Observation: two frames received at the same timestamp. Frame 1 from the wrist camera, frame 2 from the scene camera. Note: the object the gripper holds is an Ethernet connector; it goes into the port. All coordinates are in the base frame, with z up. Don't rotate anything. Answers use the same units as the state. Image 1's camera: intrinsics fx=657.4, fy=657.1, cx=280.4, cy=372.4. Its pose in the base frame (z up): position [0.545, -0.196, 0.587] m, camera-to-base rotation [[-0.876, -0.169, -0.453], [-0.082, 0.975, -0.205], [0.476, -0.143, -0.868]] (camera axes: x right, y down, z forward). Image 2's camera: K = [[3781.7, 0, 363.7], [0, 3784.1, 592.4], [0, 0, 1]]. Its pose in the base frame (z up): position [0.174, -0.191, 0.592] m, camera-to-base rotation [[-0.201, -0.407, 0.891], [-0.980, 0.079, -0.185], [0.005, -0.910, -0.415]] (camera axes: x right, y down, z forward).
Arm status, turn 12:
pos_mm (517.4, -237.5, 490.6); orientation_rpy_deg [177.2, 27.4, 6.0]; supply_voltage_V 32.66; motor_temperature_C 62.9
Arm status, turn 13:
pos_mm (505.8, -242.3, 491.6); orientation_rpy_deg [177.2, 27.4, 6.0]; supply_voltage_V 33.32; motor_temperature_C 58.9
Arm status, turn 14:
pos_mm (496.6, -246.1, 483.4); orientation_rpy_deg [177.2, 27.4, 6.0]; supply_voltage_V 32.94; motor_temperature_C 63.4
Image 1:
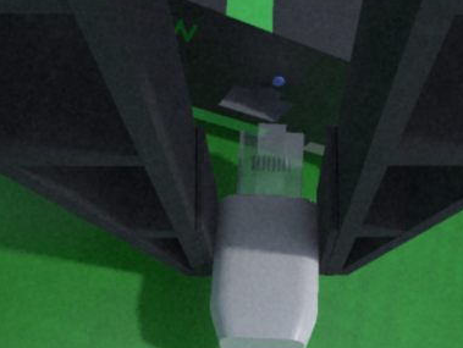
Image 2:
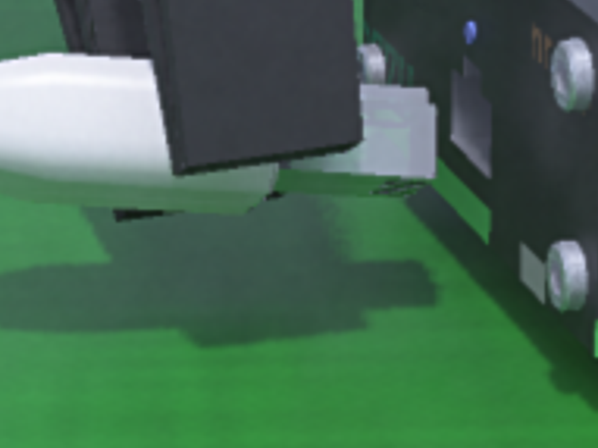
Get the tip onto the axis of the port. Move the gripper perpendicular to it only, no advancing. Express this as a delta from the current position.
(4.1, 0.3, 1.2)
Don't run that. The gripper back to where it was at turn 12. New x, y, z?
(517.4, -237.5, 490.6)
